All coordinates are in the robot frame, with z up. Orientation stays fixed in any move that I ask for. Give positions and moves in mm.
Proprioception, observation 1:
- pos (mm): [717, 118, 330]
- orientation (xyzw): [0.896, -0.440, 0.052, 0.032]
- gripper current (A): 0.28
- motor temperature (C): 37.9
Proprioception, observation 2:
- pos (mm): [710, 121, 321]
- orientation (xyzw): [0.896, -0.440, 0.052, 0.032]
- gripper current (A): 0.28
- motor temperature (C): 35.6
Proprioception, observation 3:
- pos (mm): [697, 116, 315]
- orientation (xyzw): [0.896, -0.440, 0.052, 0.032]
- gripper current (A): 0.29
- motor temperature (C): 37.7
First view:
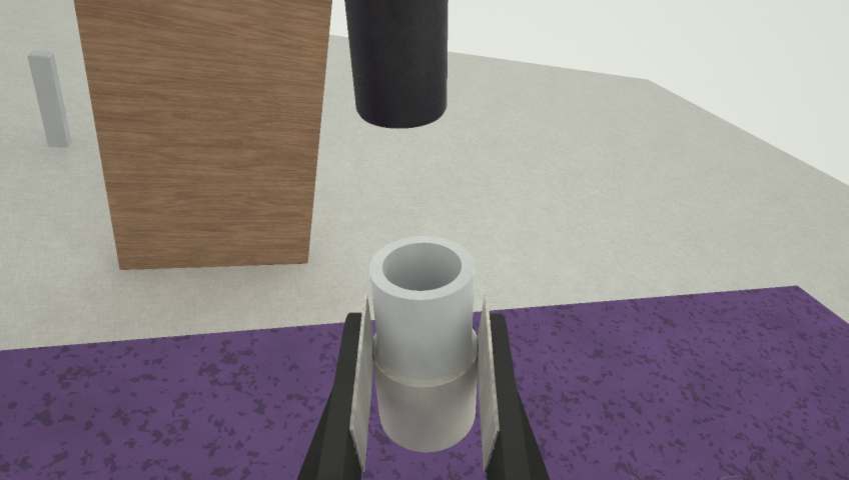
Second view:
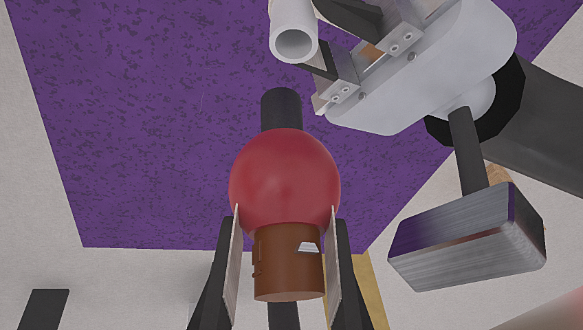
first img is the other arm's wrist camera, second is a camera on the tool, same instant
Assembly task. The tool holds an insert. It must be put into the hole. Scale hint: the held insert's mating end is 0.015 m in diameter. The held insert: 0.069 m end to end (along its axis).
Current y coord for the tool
116
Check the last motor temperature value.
37.7 C
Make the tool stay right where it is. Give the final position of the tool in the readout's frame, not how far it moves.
[697, 116, 315]
